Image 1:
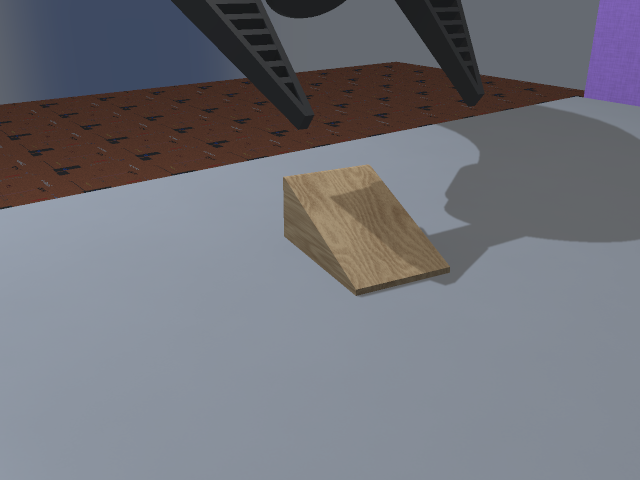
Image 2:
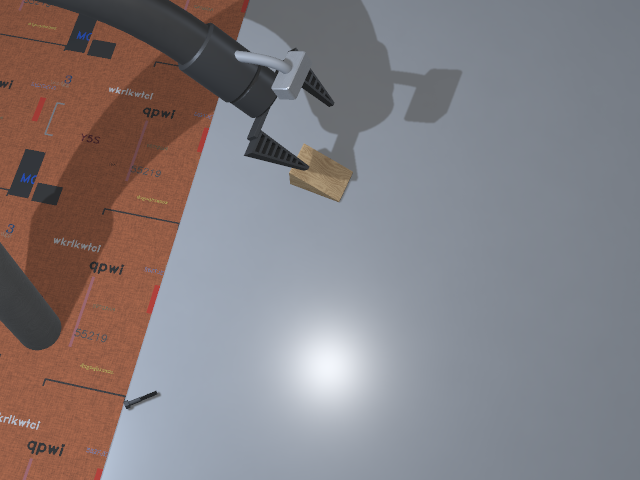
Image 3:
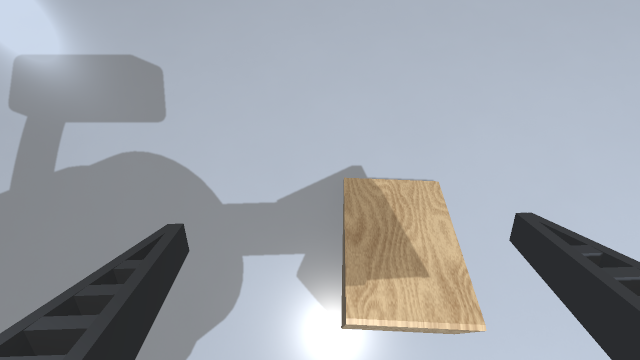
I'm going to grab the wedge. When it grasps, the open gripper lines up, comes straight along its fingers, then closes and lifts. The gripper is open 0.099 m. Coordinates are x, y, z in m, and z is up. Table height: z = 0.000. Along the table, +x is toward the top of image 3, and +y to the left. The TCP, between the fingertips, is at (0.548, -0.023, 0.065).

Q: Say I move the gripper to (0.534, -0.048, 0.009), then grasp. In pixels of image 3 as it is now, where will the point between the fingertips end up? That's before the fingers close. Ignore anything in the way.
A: (399, 304)

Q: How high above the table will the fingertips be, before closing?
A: 0.009 m

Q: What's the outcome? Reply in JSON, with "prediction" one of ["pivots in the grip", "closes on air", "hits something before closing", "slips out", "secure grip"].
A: {"prediction": "secure grip"}

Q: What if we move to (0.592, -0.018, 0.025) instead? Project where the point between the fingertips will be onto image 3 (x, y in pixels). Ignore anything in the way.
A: (328, 167)

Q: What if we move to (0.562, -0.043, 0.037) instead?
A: (394, 221)

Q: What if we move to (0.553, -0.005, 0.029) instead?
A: (298, 248)

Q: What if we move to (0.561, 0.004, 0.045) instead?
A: (273, 215)

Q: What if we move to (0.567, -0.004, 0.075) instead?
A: (288, 161)

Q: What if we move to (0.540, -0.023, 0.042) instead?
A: (346, 273)

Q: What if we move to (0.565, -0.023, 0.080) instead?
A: (354, 160)

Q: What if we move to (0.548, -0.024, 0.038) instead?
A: (346, 254)
